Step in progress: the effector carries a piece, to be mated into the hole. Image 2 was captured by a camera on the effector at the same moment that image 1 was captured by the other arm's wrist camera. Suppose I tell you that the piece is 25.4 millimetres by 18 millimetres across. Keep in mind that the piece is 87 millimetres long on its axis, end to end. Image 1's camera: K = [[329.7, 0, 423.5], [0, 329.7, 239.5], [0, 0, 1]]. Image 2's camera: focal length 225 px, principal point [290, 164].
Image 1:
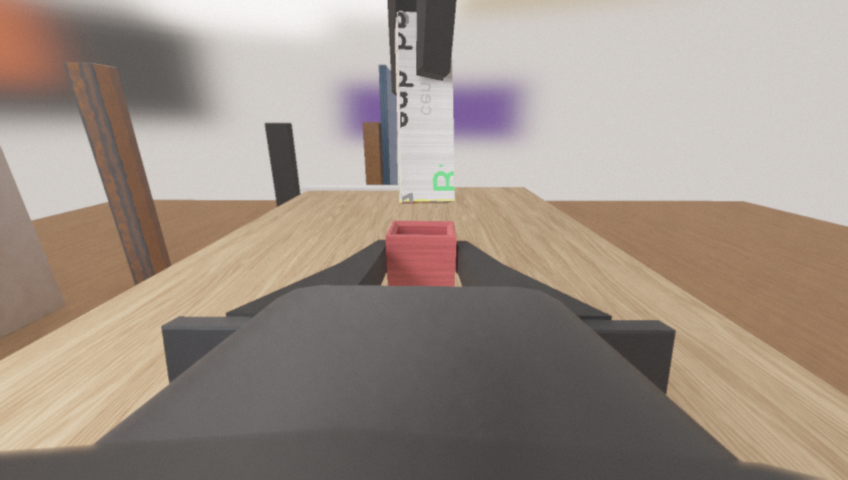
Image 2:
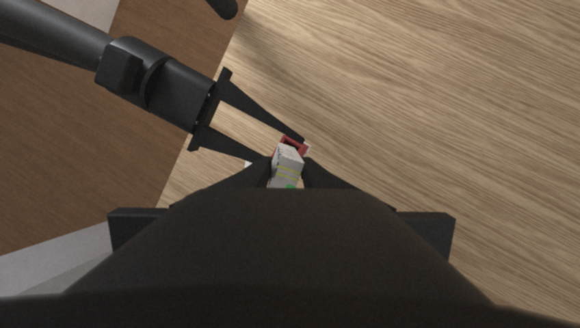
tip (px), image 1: [425, 202]
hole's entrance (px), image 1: [422, 227]
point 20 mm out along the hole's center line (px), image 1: [422, 189]
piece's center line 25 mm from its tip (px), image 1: [424, 152]
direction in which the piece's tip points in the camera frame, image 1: [0.02, 1.00, 0.05]
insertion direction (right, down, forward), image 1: [0.00, 0.94, 0.33]
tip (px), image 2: [282, 156]
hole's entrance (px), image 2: [285, 153]
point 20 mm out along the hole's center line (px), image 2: [281, 154]
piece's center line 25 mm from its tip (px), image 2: [283, 160]
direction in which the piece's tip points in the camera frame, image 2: [-0.06, -0.19, 0.98]
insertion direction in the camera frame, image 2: [0.20, -0.08, 0.98]
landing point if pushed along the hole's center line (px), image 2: [285, 155]
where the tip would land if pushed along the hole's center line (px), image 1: [425, 227]
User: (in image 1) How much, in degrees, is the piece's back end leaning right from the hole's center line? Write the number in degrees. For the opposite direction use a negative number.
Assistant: -1.3
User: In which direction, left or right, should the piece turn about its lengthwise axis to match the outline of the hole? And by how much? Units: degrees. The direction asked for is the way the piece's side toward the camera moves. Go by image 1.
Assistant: 10.6 degrees left
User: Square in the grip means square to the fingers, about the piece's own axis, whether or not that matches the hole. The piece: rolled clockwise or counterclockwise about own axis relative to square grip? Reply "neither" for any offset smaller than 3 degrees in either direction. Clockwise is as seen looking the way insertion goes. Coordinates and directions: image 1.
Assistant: clockwise
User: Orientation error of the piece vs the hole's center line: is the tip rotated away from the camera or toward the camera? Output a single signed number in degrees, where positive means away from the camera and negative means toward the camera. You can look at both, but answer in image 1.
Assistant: -16.4
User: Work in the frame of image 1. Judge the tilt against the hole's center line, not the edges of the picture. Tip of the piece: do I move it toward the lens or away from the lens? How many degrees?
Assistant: Away from the lens, 16.4°
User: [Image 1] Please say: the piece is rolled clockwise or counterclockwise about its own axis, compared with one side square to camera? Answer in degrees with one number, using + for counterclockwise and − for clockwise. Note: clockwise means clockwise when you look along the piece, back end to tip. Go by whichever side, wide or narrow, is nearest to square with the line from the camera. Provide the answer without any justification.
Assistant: 8.3
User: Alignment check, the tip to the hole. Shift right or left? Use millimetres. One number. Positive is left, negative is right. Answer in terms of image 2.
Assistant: 0
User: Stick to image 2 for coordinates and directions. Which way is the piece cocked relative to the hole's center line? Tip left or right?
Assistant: left
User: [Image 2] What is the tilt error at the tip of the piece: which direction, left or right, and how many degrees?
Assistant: Left, 15.0°
